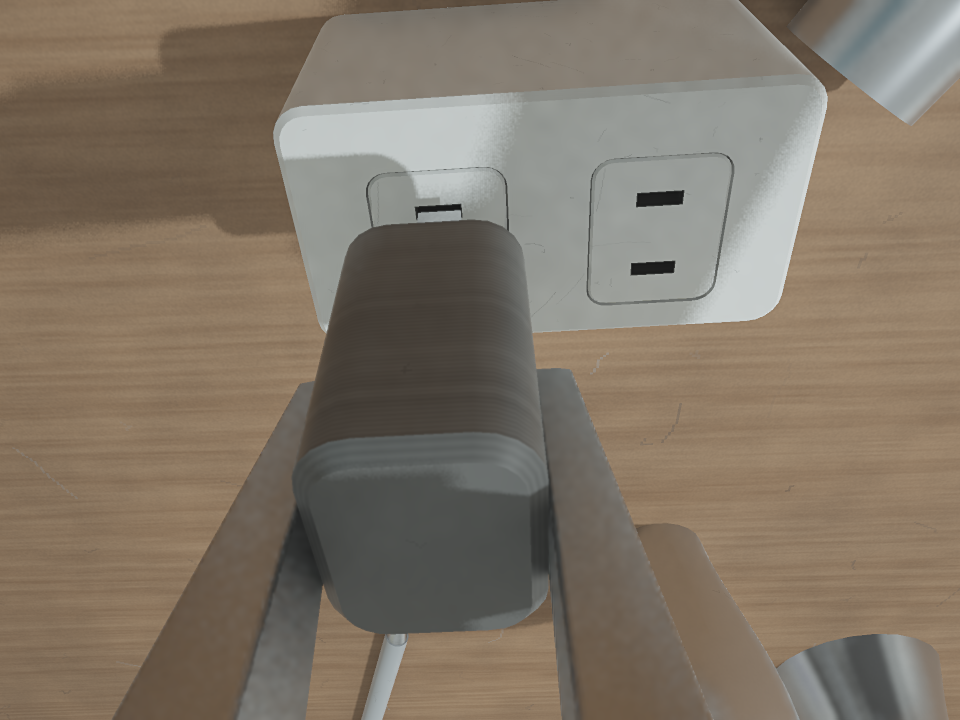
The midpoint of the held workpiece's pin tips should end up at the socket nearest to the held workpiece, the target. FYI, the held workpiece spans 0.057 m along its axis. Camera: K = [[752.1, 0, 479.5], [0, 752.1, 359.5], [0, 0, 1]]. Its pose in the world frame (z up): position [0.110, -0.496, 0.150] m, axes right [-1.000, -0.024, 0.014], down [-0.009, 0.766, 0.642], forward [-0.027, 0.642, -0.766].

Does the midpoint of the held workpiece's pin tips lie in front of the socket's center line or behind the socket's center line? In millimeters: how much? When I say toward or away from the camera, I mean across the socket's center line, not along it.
in front, 2.0 mm
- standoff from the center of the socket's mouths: 4.5 mm
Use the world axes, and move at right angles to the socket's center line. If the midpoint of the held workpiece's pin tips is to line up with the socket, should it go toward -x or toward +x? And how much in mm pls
+x, 0.3 mm
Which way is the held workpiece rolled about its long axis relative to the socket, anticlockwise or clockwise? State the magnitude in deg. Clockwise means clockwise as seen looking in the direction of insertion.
0°
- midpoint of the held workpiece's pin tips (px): (443, 251)
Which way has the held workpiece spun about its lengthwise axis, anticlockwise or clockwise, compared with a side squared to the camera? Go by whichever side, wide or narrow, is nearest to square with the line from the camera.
anticlockwise
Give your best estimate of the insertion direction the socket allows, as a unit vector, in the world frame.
[0.00, 0.00, -1.00]
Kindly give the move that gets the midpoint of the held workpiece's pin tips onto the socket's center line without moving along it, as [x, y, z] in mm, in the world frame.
[0.3, 2.0, 0.0]
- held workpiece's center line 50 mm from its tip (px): (431, 503)
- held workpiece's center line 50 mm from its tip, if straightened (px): (433, 508)
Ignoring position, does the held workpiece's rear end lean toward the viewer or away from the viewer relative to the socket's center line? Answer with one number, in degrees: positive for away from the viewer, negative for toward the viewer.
-1
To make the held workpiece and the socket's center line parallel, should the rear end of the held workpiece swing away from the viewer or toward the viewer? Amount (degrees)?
away, 1°
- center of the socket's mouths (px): (442, 247)
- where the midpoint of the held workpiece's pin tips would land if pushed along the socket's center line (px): (444, 236)
